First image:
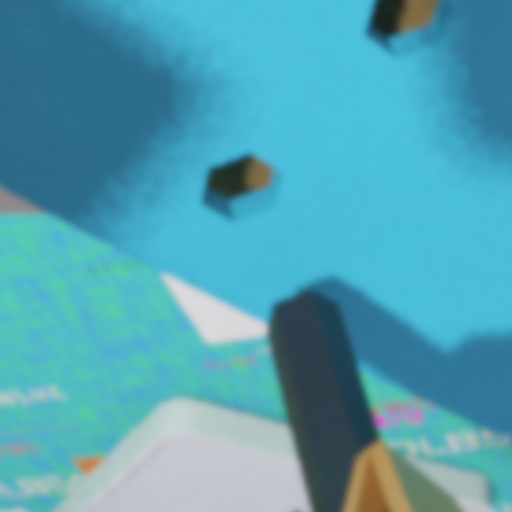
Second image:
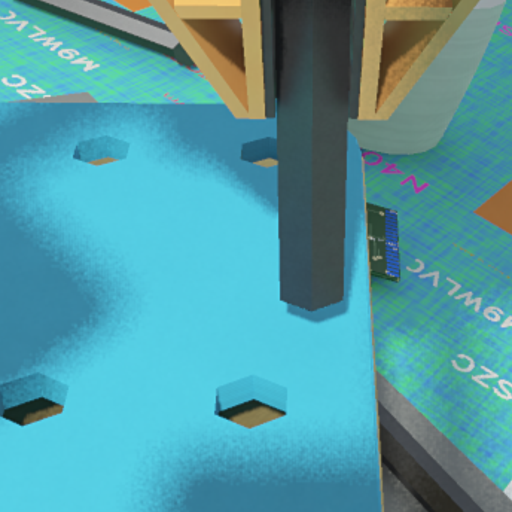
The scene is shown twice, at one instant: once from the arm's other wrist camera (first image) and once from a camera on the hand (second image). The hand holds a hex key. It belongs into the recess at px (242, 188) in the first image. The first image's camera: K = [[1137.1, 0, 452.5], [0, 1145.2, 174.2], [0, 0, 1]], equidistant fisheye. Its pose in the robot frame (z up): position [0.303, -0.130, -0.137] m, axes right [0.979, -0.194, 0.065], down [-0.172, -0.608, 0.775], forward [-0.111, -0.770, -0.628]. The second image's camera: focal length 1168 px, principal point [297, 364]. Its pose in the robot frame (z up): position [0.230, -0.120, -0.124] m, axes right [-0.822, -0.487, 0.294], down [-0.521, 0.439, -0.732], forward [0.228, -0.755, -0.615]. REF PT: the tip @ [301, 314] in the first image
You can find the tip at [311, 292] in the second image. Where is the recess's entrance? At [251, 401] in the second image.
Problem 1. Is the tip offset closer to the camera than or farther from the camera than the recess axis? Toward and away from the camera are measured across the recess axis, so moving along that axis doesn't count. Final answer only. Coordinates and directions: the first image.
Farther
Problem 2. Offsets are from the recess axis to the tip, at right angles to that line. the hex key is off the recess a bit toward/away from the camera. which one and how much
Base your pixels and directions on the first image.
away, 15.5 mm
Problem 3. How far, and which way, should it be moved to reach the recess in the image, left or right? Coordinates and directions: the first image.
3.1 mm left
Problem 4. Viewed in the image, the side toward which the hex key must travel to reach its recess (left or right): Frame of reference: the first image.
Left
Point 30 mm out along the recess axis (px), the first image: [289, 388]
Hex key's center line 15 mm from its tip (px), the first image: [328, 410]
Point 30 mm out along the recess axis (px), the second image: [244, 190]
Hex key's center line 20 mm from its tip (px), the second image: [312, 155]
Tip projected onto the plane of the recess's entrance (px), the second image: [311, 330]
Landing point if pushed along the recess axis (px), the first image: [291, 278]
